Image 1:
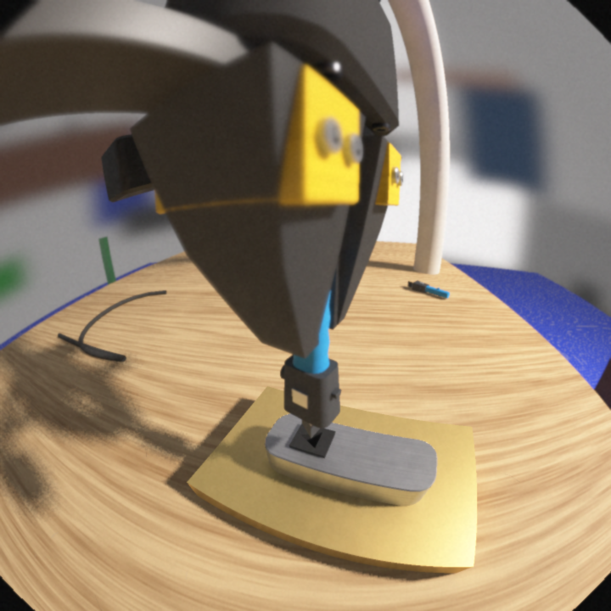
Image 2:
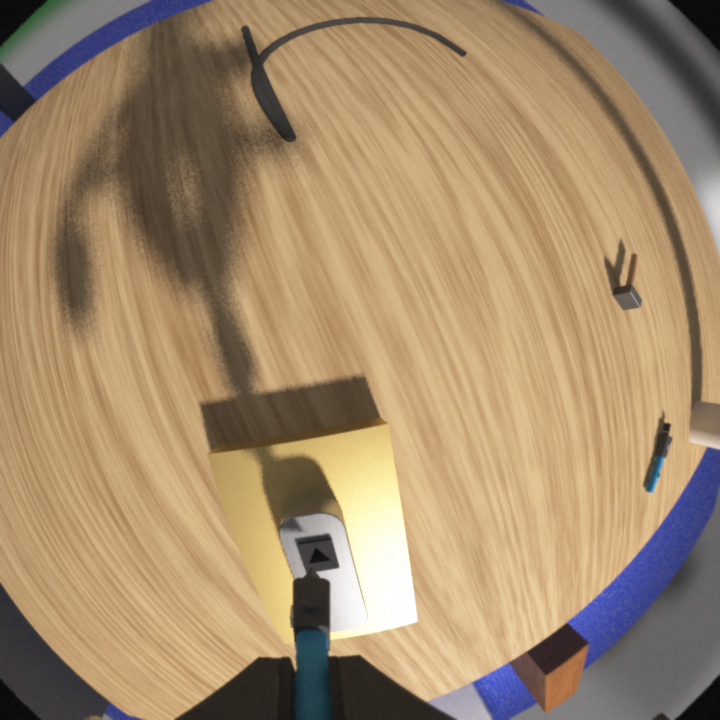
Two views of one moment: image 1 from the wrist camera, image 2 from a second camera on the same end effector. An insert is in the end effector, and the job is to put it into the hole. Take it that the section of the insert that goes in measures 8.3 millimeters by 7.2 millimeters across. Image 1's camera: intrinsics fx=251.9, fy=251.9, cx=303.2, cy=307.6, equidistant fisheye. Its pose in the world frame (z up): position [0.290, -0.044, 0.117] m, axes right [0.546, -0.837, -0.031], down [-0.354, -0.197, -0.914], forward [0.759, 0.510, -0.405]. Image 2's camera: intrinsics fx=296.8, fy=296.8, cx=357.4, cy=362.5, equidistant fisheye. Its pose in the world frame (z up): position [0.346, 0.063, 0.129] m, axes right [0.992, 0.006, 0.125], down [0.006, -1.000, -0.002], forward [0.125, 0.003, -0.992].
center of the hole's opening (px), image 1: x=312, y=438
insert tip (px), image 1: x=312, y=428
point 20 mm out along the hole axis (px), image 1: x=312, y=405
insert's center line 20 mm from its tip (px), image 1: x=311, y=390
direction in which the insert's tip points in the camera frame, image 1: [0.03, 0.91, 0.40]
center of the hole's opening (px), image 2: x=318, y=557
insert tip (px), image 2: x=311, y=575
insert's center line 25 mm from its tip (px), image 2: x=311, y=625
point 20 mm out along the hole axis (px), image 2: x=319, y=590
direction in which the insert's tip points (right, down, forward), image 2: [-0.13, 0.00, 0.99]
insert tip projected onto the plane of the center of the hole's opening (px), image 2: x=312, y=559
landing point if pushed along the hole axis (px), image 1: x=312, y=444
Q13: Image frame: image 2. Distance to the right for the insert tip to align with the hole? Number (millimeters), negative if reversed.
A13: 2.5
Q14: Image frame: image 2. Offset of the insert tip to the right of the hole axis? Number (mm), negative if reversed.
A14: -2.5
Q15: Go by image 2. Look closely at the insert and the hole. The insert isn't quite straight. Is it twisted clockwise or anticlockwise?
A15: clockwise
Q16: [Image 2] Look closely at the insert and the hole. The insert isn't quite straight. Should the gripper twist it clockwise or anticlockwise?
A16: anticlockwise
